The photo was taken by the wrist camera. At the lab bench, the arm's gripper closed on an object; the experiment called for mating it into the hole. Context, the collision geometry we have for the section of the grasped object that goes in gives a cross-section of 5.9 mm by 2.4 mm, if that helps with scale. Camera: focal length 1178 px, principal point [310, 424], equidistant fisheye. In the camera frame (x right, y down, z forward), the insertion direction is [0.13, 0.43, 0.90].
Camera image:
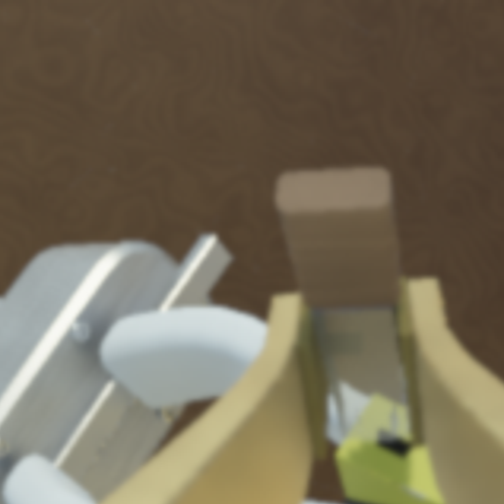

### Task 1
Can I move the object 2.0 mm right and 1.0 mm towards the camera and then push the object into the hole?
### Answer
Not yet. Tilt the object's rear end 2° away from the camera, pivoting on its tip. Turn it 29° clockwise, as seen from its rear end. Then make that move, and push it straight in.
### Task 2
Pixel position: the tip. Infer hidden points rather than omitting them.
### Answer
[378, 433]
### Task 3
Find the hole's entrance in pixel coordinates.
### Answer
[394, 444]
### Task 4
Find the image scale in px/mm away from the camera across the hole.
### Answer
6.0
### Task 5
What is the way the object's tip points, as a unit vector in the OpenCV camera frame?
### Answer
[0.12, 0.39, 0.91]
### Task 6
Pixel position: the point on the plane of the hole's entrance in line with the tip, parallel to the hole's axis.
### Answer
[379, 440]
